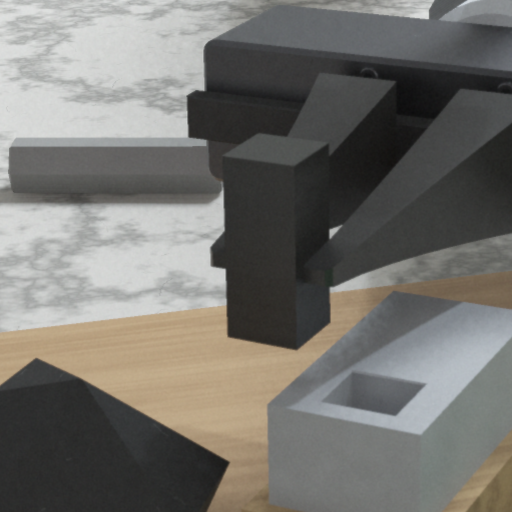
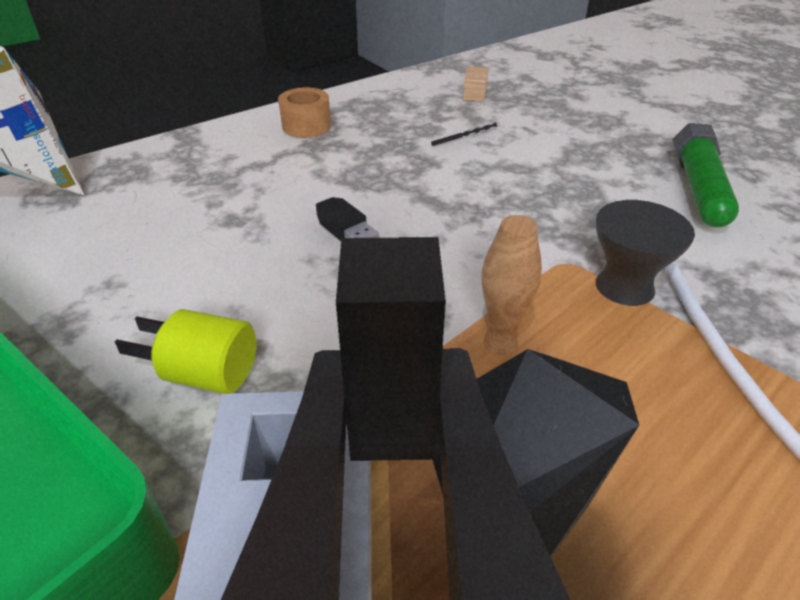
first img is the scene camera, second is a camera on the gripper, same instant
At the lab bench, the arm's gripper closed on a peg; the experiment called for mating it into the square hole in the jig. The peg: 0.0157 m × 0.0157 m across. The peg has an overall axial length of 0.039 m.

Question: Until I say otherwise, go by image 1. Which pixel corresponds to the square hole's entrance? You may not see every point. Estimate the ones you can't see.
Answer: x=372, y=392
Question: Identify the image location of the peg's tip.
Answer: x=279, y=330
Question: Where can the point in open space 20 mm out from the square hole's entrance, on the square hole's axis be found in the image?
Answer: x=372, y=300
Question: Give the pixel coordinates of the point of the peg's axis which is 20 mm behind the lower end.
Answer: x=277, y=238
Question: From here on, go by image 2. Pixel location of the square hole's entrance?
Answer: x=286, y=443
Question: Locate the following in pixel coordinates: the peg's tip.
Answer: x=392, y=425
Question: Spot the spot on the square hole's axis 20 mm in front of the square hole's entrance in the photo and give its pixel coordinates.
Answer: x=273, y=379
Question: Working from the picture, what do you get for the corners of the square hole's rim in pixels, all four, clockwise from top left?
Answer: x=252, y=413, x=327, y=411, x=323, y=476, x=241, y=479
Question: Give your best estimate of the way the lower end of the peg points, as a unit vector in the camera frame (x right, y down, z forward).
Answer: [0.00, 0.75, 0.66]
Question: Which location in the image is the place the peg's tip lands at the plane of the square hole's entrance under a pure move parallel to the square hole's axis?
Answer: x=392, y=451
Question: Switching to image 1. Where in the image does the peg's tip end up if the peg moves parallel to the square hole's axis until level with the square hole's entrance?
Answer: x=279, y=368
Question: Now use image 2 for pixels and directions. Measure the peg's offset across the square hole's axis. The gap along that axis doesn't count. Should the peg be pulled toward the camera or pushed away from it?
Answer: pushed
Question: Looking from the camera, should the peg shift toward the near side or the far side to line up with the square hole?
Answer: Far side
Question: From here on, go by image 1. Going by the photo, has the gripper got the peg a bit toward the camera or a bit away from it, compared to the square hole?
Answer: A bit away from the camera, 11.6 mm.
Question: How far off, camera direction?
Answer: 11.6 mm too far from the camera.
